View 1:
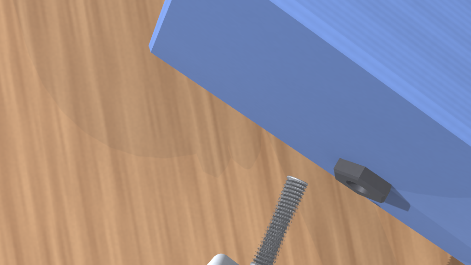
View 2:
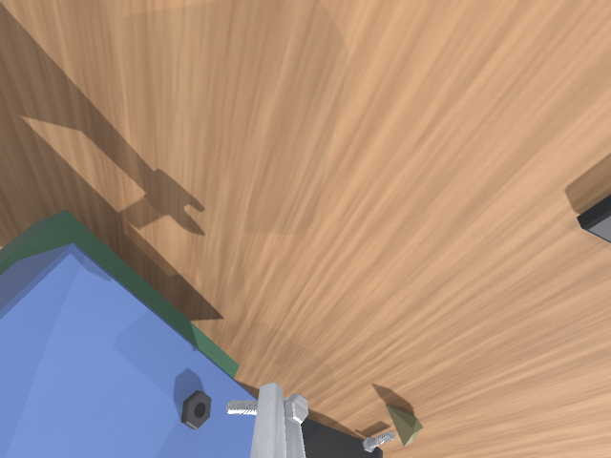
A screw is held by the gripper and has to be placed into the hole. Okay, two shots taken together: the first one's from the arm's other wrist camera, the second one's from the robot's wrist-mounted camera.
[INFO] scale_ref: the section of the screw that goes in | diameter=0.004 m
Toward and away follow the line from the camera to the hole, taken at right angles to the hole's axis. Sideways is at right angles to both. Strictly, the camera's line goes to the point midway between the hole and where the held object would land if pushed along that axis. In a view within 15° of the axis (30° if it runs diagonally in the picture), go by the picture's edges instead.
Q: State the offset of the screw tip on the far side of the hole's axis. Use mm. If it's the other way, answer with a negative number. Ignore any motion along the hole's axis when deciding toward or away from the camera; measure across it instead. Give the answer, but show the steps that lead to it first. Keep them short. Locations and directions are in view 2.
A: View 2: leading end at (230, 407), hole at (200, 410)
View 1: leading end at (297, 179), hole at (357, 187)
Let g be the gap along the axis, d the offset away from view 2's camera, and s the offset downward in view 2
s ≈ -1.9 mm
In view 2 it looks 9.1 mm out along the axis: 0.68 g + 0.73 d + 0.01 s = 9.1
In view 1 it looks 3.8 mm out along the axis: 0.98 g - 0.02 d - 0.2 s = 3.8
Solving: g = 3.7 mm, d = 9.1 mm
Answer: 9.1

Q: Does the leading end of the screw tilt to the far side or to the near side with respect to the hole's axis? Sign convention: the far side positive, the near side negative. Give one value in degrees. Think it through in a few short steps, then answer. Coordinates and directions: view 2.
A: If it were straight, the screw would be seen about 47° from end-on
It's seen about 39° from end-on
Its rear end leans 47 - 39 = 8° to the near side, so its leading end points to the far side
Answer: 8

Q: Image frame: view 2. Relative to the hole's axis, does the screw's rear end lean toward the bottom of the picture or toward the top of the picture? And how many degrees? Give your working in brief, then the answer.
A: Leading end at (230, 407)
20 mm back along its center line: (276, 407)
If it were straight, that would be at (281, 413)
The difference has a component of 4.6 px toward the top of the picture
At about 3.99 px/mm, that's 4.6 / 3.99 = 1.2 mm
Its rear end leans asin(1.2 / 20) = 3° that way, so its leading end points toward the bottom of the picture
Answer: up, 3 degrees

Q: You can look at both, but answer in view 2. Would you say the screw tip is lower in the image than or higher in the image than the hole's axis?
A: higher
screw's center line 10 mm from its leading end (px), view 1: (275, 234)
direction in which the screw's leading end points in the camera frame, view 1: [0.40, -0.91, 0.14]
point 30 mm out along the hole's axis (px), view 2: (280, 421)
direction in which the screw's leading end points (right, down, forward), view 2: [-0.77, 0.29, 0.56]
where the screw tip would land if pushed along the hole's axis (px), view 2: (222, 406)
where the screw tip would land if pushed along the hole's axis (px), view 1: (308, 161)
